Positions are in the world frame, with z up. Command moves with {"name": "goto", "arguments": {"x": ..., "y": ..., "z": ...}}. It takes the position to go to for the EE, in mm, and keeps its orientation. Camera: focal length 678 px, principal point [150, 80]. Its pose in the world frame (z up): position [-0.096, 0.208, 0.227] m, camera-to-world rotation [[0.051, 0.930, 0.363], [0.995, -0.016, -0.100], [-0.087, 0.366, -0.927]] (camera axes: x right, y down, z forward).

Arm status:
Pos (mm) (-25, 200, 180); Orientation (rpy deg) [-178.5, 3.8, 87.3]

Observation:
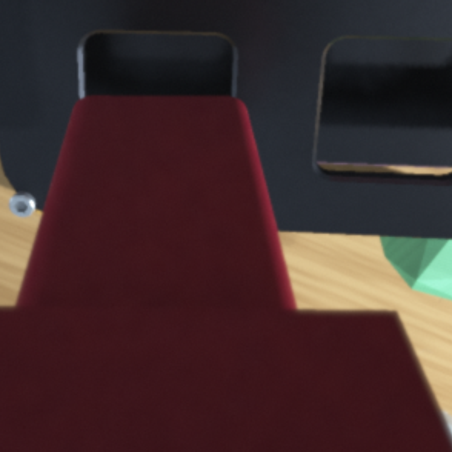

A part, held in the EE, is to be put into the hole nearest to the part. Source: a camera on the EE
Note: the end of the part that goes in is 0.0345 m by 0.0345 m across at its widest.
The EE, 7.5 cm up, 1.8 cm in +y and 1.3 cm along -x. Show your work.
Now at (-25, 200, 180)
Move by (-13, 18, 75)
x: -25 - 13 = -38
y: 200 + 18 = 218
z: 180 + 75 = 255
=> {"name": "goto", "arguments": {"x": -38, "y": 218, "z": 255}}

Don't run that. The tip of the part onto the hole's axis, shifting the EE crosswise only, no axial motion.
{"name": "goto", "arguments": {"x": -28, "y": 197, "z": 180}}
